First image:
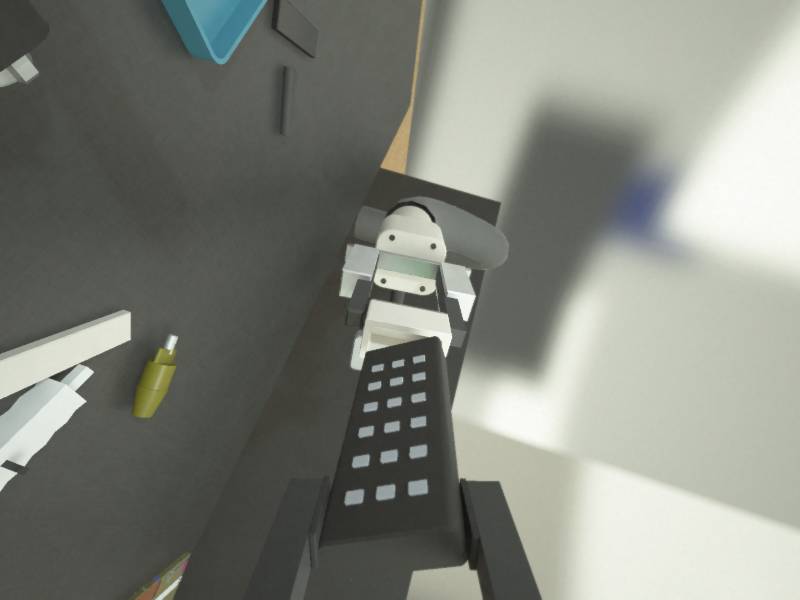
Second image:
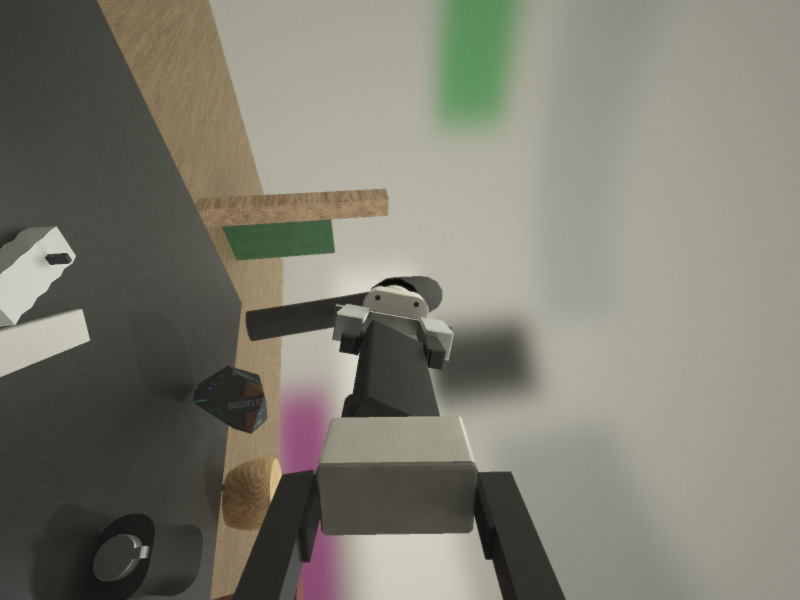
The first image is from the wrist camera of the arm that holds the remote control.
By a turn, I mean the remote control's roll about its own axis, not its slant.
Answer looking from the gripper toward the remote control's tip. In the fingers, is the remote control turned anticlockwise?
yes
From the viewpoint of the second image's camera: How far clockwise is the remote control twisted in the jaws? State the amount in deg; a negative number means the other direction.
+18
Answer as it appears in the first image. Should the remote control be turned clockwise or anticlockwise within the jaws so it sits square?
clockwise
